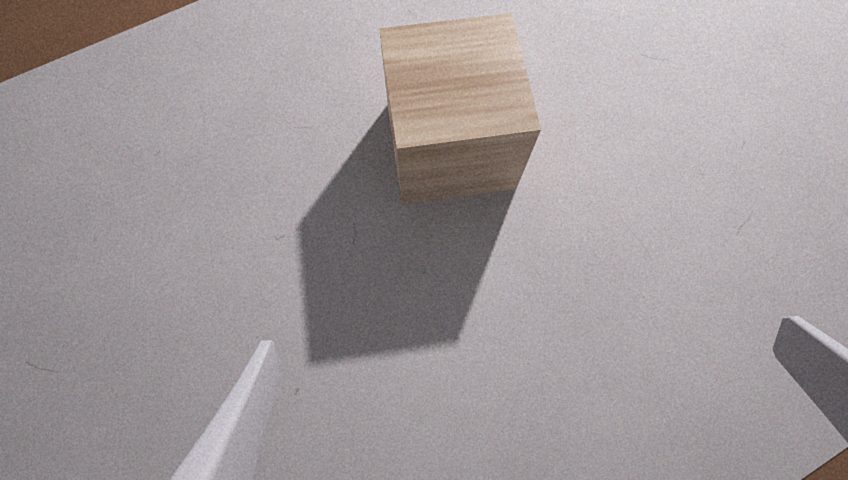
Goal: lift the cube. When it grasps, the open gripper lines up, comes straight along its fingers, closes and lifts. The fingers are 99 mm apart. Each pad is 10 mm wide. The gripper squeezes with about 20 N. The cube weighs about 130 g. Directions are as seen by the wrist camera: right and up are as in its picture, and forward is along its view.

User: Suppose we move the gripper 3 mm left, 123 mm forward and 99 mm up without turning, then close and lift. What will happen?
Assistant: The fingers miss it, and close on air.

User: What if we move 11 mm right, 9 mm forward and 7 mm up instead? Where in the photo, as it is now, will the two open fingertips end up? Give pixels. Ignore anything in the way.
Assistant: (340, 312) and (801, 292)
